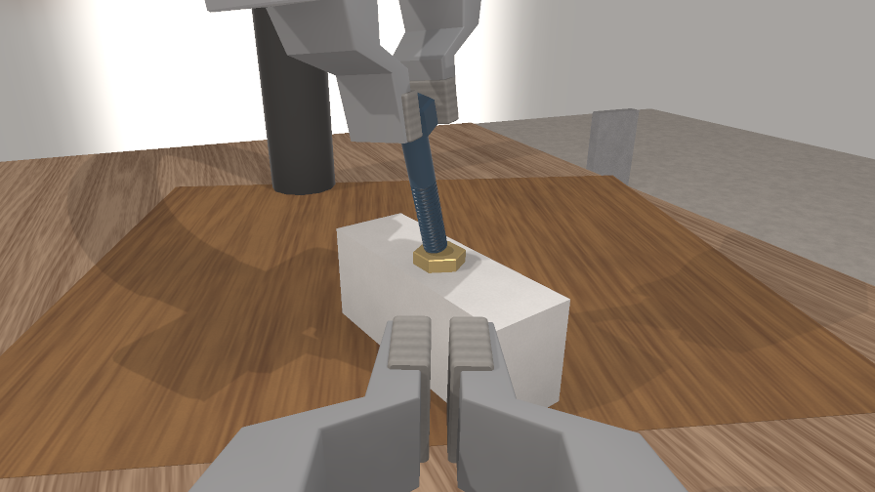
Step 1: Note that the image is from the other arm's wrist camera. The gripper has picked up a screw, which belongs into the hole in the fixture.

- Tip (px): (435, 246)
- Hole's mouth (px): (439, 250)
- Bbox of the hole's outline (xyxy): [425, 244, 453, 256]
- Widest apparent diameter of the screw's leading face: 24 px
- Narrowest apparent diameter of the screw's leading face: 15 px
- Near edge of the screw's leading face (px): (436, 253)
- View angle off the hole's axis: 66°
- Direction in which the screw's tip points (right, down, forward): [0.15, 0.77, 0.62]
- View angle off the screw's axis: 52°
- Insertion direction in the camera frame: [-0.01, 0.92, 0.40]
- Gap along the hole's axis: 2 mm
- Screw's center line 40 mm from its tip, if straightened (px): (436, 147)
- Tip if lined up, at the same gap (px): (439, 246)
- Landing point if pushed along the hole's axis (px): (435, 249)
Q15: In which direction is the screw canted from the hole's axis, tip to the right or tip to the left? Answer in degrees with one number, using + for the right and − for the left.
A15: 9
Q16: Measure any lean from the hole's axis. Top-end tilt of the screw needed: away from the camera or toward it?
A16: The top end needs tilting 15° away from the camera.
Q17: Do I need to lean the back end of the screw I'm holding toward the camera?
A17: No.
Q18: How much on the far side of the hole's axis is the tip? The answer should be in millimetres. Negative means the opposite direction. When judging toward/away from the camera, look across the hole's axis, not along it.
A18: 1
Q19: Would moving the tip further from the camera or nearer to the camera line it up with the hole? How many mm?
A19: Nearer, 1 mm
